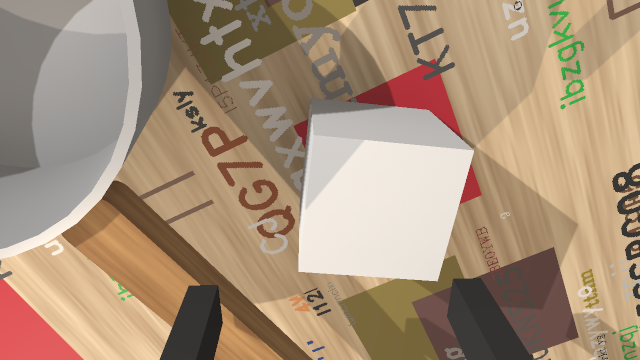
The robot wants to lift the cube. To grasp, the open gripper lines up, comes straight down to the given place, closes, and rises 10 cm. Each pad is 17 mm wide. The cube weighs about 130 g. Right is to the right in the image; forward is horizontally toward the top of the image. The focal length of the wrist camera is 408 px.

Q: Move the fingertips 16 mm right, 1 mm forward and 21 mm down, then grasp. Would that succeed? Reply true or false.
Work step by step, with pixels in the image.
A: Open fingertips: (270, 263) and (470, 258)
Their height above the table: 41 mm
Way in: clear.
The fingers overlap it by 11 mm from their tips.
Width at the pads: 52 mm
Once gripped, the pads press on it head-on.
Weight: about 130 g
Center of mass: (369, 183), 24 mm horizontally from the middle of where it's gripped
The pads can hold that.
Answer: true

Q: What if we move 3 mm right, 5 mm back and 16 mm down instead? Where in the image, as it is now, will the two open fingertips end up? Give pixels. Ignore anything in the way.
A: (238, 284) and (442, 278)

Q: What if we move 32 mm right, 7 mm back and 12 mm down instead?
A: (311, 293) and (516, 287)
